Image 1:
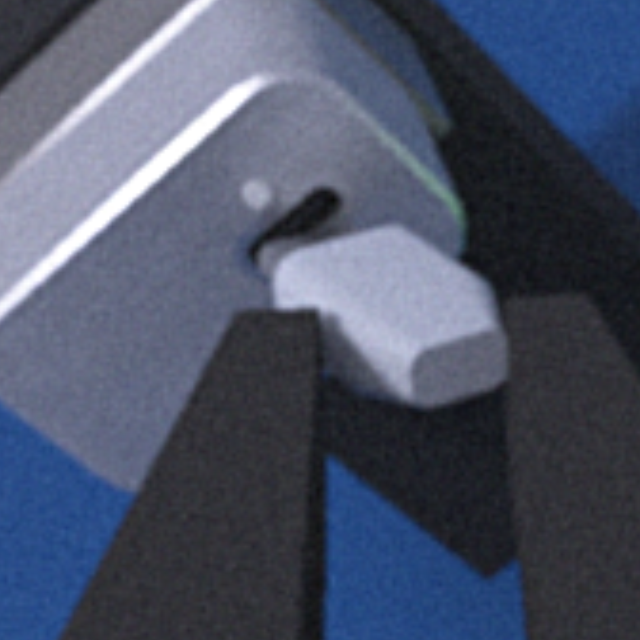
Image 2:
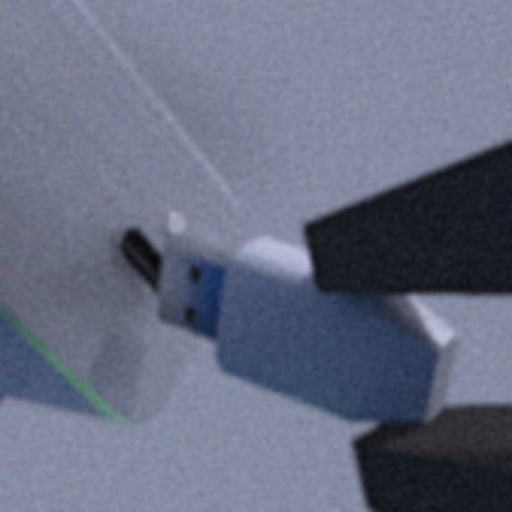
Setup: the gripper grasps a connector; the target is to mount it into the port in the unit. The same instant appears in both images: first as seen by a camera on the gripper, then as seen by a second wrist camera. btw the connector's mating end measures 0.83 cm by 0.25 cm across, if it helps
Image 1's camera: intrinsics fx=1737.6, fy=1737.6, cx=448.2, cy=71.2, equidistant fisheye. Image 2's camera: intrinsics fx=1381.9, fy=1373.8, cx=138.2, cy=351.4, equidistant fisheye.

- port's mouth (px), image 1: (294, 227)
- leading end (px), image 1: (308, 248)
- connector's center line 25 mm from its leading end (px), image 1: (460, 367)
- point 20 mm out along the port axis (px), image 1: (332, 372)
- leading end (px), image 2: (166, 277)
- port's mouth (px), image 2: (150, 264)
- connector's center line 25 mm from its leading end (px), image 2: (442, 379)
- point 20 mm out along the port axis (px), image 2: (345, 288)
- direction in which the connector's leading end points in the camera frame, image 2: [-0.83, -0.33, 0.46]
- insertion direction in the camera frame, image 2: [-0.72, -0.13, 0.68]
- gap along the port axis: 2 mm
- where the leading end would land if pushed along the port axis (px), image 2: (146, 274)
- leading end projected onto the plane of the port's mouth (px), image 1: (304, 233)
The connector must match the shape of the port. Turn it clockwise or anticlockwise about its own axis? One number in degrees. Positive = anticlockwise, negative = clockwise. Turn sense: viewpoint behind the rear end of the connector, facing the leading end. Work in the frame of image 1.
38
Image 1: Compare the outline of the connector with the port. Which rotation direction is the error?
Clockwise
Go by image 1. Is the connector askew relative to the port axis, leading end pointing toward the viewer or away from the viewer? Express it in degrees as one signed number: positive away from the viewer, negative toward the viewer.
7
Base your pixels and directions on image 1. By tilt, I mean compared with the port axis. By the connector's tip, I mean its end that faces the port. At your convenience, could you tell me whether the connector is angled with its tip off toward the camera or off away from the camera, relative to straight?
Away
